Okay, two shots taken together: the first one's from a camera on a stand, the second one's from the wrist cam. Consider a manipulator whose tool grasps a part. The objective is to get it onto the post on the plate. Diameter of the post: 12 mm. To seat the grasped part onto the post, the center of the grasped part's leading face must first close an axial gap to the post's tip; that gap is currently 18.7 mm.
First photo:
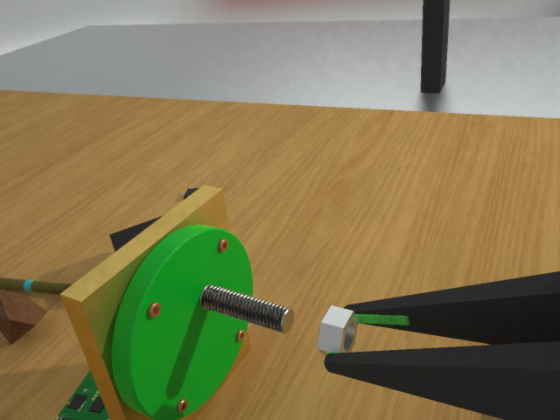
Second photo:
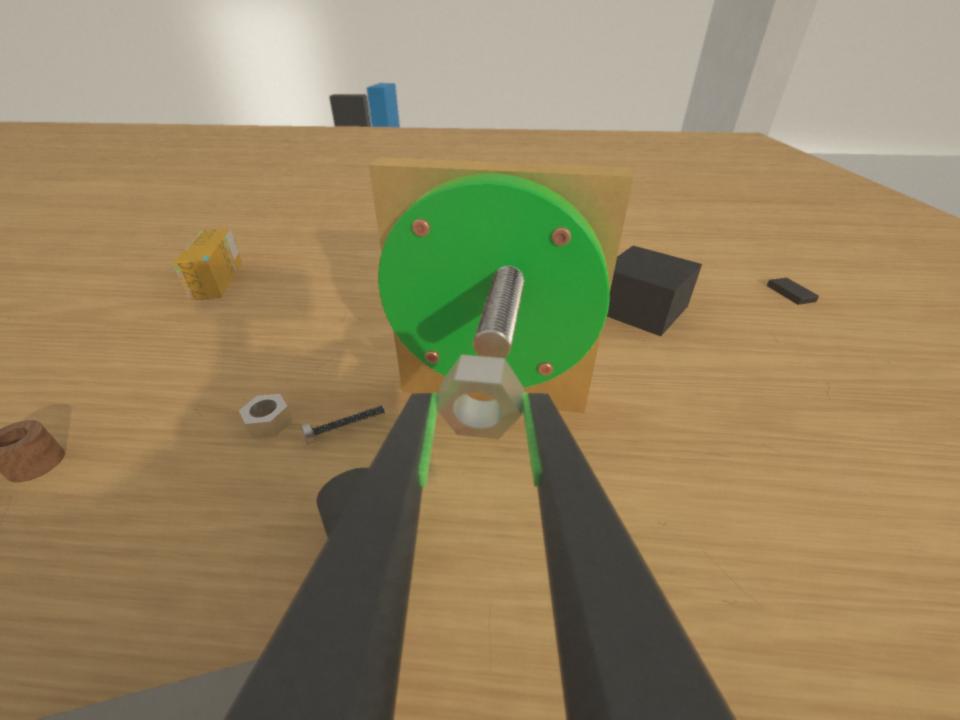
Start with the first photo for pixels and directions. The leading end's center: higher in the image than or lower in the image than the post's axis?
higher
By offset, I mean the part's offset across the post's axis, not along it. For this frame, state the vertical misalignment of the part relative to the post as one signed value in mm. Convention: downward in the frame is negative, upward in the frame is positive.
+1 mm
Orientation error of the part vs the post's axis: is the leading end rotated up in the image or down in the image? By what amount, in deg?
1° down
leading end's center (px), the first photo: [326, 330]
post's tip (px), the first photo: [288, 321]
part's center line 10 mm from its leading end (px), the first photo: [348, 336]
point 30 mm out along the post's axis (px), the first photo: [351, 340]
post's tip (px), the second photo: [491, 346]
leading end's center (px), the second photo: [482, 384]
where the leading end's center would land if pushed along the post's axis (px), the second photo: [493, 344]
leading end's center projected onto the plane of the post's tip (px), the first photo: [288, 318]
